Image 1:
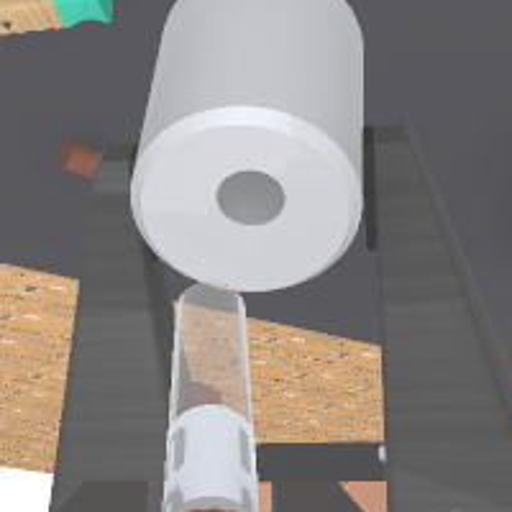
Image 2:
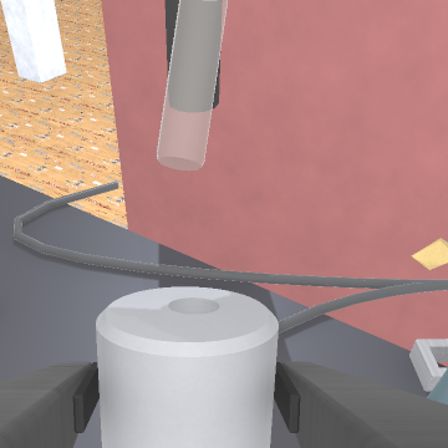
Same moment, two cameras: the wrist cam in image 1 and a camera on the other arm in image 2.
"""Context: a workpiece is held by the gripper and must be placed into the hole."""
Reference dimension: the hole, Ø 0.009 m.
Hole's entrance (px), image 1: (250, 198)
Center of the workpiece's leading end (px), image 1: (210, 309)
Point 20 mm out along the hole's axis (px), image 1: (239, 305)
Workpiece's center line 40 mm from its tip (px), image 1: (210, 500)
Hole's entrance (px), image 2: (193, 305)
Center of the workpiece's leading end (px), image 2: (179, 164)
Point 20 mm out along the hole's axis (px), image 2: (195, 189)
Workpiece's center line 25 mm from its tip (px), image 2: (201, 17)
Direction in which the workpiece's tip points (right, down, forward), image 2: [-0.14, 0.99, -0.02]
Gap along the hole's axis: 23.8 mm
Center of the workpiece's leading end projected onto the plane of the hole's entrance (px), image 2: (179, 299)
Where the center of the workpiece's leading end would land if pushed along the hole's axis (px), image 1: (227, 180)
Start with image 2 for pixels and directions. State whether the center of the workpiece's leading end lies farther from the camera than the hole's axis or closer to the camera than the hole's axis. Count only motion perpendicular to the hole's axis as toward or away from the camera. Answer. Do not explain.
Farther
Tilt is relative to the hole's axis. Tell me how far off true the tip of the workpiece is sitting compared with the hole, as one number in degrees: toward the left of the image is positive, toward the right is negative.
8°
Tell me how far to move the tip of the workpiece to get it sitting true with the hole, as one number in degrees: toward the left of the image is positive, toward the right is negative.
-8°
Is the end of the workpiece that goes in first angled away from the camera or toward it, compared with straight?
toward
